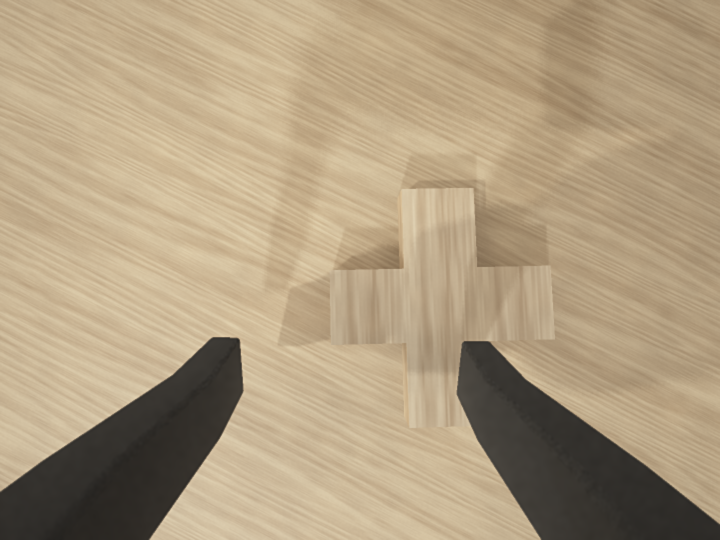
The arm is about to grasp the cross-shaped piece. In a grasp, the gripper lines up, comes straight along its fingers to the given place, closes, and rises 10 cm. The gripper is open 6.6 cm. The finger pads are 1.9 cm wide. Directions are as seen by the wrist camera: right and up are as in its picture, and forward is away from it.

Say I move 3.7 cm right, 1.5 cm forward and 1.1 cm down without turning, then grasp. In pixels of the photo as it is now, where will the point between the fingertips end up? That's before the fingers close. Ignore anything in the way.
[458, 387]

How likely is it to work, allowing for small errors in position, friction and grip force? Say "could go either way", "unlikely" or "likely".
likely

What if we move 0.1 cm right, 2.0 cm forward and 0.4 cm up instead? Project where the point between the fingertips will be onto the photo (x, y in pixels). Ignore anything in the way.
[354, 342]
